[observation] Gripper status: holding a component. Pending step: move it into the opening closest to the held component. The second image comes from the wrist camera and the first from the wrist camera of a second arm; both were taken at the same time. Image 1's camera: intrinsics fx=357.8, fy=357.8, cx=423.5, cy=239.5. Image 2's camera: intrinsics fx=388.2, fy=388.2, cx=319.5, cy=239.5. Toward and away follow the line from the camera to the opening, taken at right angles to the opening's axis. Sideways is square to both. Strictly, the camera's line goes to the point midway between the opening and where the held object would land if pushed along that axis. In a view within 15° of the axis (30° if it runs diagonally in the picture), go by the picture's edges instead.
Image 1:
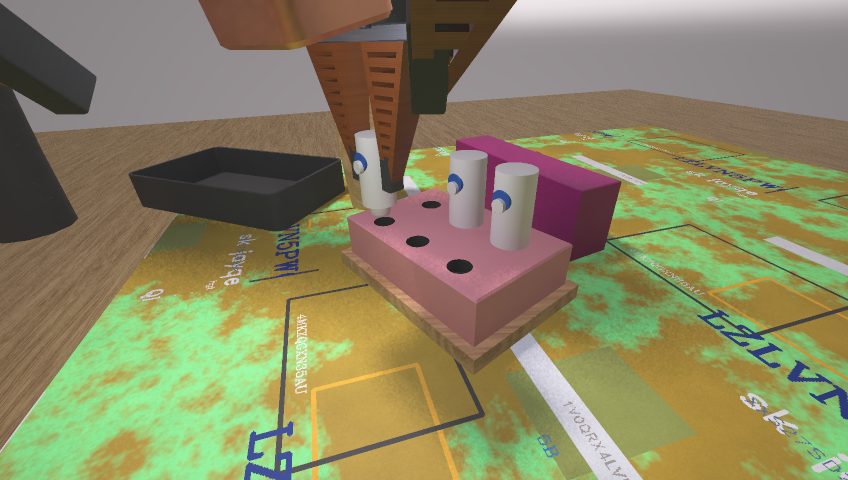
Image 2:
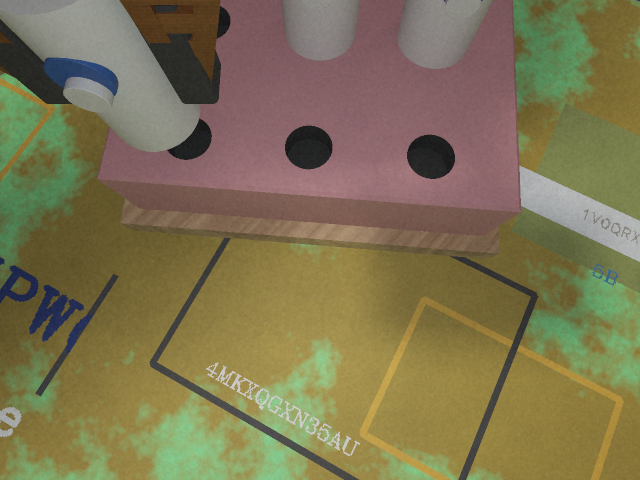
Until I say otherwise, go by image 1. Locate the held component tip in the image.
(380, 213)
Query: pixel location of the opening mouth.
(384, 221)
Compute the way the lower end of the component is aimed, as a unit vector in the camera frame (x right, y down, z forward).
[0.02, 0.87, 0.49]
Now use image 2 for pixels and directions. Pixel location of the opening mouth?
(188, 137)
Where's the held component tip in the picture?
(169, 128)
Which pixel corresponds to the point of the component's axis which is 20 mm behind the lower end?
(128, 73)
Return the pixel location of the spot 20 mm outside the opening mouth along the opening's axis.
(154, 87)
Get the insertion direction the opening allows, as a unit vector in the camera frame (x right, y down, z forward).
[0.00, 0.23, 0.97]
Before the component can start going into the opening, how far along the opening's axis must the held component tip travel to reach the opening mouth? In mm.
3.7 mm
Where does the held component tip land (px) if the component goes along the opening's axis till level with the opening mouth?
(174, 135)
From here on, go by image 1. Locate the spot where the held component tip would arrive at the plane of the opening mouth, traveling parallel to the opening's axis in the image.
(381, 219)
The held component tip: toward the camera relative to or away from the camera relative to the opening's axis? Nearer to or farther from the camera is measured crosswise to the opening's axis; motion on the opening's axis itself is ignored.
away
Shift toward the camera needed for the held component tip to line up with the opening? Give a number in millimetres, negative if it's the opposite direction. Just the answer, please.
3.0
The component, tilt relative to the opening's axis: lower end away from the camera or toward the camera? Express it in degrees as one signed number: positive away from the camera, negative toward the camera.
0
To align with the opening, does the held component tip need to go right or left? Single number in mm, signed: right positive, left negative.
1.5
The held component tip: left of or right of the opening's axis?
left
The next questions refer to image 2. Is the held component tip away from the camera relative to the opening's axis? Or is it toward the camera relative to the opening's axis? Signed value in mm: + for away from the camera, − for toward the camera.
2.4
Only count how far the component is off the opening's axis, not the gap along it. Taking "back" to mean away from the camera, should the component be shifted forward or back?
forward
